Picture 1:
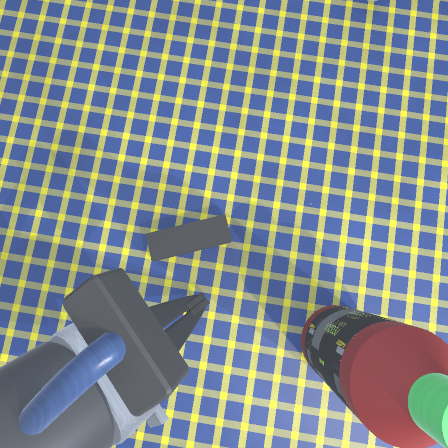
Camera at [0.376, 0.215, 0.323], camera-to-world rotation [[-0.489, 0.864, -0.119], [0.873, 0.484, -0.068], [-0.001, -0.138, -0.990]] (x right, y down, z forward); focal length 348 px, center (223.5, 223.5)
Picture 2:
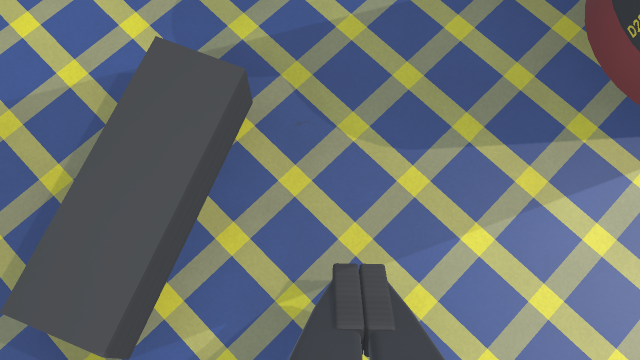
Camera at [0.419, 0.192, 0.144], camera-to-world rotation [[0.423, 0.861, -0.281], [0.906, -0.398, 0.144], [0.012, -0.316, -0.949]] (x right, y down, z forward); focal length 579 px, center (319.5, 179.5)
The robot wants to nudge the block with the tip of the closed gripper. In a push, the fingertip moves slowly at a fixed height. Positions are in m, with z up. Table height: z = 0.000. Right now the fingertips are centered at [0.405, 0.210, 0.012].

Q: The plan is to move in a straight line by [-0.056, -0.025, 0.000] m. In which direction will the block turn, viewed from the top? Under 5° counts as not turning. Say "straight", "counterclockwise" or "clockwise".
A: counterclockwise
